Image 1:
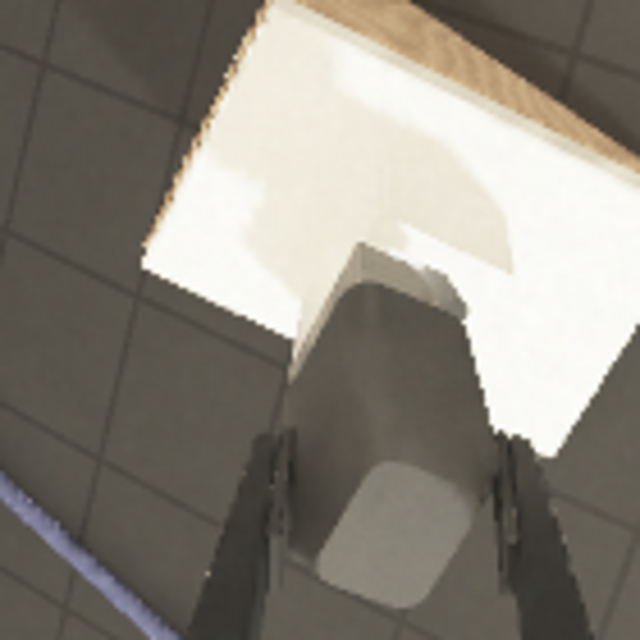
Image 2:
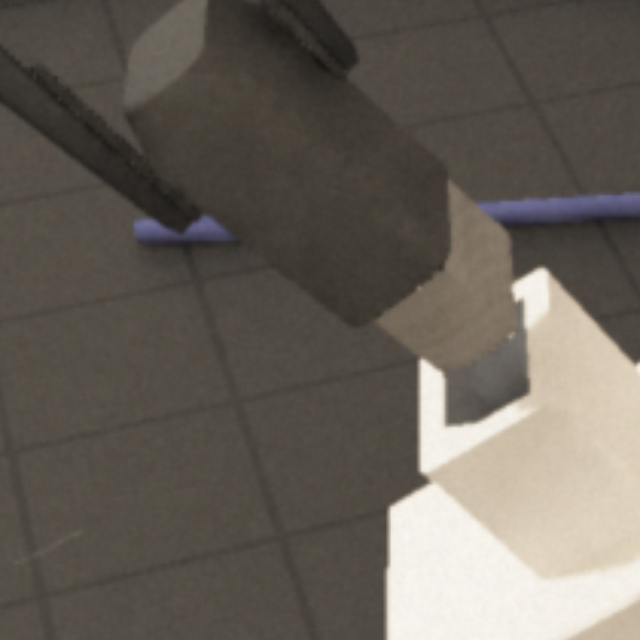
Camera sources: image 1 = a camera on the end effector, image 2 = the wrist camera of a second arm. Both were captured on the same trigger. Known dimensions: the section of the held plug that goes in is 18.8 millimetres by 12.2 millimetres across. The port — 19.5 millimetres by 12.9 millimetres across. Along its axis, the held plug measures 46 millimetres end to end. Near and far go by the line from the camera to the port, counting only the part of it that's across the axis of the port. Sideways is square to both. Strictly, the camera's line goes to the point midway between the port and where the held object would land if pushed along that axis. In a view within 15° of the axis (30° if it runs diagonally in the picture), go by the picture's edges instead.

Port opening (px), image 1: (401, 331)
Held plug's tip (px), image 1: (368, 324)
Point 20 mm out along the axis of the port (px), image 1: (399, 406)
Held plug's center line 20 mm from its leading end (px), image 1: (379, 405)
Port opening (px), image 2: (484, 368)
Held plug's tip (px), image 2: (475, 310)
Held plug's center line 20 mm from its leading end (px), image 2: (349, 204)
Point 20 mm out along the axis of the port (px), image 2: (376, 259)
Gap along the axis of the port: 9.5 mm
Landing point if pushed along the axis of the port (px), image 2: (525, 361)
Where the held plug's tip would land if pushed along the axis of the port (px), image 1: (370, 291)

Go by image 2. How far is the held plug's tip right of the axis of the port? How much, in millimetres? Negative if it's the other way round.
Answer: 4.1

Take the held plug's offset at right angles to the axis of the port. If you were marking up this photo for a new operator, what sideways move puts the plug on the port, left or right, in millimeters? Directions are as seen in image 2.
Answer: Left, 4.1 mm

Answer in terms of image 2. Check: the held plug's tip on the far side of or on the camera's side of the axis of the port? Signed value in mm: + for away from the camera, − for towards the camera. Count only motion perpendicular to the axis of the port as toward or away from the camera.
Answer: -5.4

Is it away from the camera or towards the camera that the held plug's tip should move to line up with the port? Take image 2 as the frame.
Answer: Away
